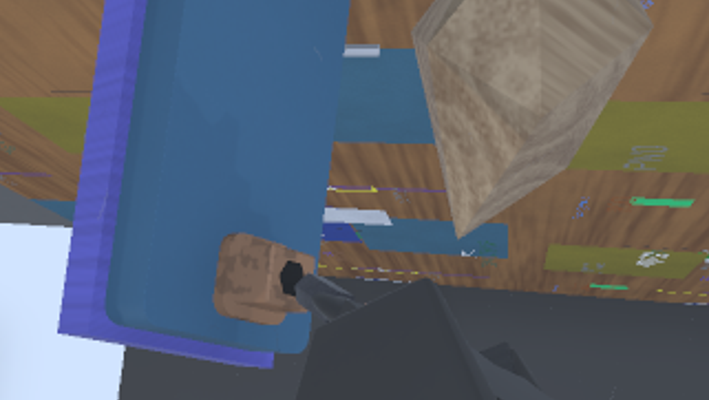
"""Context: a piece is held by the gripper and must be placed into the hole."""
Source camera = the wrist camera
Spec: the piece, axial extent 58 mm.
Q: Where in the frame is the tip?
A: [309, 289]

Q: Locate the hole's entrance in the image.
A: [292, 278]

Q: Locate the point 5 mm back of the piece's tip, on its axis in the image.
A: [326, 300]

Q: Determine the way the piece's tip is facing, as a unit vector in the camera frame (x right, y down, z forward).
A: [-0.31, -0.34, 0.88]

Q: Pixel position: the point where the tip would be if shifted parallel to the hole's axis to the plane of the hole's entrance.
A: [290, 289]

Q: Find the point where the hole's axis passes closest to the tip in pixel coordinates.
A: [311, 278]

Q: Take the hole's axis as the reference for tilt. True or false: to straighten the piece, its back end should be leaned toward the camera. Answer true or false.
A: false

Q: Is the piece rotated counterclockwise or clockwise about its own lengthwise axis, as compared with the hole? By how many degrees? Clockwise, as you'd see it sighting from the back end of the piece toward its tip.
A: clockwise, 1°

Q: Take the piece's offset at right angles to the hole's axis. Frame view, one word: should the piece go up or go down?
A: up

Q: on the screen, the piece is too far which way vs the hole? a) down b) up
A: a

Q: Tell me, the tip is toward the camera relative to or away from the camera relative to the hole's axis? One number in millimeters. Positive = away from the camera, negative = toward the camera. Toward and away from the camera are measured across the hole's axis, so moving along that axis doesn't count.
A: -0.4

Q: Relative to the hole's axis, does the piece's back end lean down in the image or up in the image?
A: down

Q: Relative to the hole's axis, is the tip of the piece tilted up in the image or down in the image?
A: up

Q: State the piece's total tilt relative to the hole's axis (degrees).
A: 26°
